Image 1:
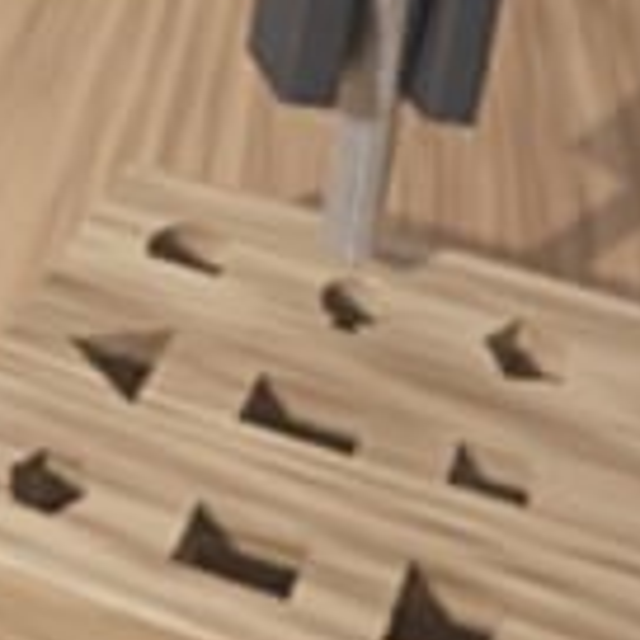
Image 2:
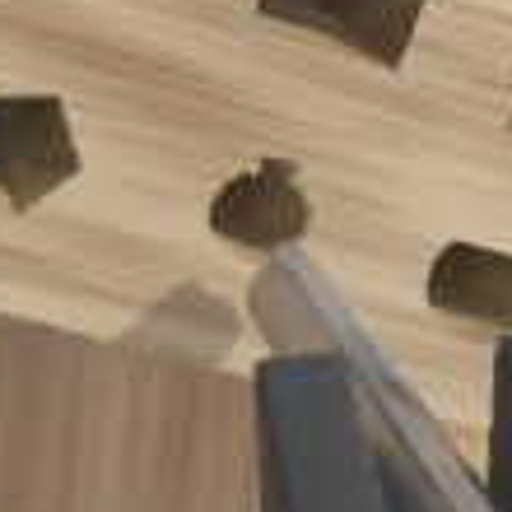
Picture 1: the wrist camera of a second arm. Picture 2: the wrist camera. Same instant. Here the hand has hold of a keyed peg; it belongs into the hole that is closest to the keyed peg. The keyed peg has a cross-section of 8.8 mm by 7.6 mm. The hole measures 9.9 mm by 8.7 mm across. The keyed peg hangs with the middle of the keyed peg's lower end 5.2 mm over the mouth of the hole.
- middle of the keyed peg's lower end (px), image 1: [349, 244]
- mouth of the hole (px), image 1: [356, 300]
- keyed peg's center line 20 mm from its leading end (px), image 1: [368, 113]
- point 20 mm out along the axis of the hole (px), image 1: [376, 174]
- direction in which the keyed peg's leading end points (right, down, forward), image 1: [-0.02, 0.72, 0.69]
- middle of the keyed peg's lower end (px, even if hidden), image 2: [289, 293]
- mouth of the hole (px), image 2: [258, 219]
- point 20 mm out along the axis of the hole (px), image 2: [335, 332]
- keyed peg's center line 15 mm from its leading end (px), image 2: [350, 388]
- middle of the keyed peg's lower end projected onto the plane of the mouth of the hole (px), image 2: [271, 266]
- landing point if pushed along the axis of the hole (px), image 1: [344, 275]
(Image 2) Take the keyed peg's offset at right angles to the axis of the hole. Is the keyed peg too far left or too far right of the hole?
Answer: right
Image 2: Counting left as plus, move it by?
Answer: 1 mm
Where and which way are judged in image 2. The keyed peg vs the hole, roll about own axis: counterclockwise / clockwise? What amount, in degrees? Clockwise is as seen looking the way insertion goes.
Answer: 26 degrees counterclockwise
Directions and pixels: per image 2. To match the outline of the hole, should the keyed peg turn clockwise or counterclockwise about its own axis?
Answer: clockwise
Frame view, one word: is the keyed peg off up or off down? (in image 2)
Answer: down
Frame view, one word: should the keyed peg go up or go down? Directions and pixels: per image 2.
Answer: up
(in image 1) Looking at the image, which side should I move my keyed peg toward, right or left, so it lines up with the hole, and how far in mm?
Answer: Right, 2 mm
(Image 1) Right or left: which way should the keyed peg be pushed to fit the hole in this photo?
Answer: It should be pushed to the right.
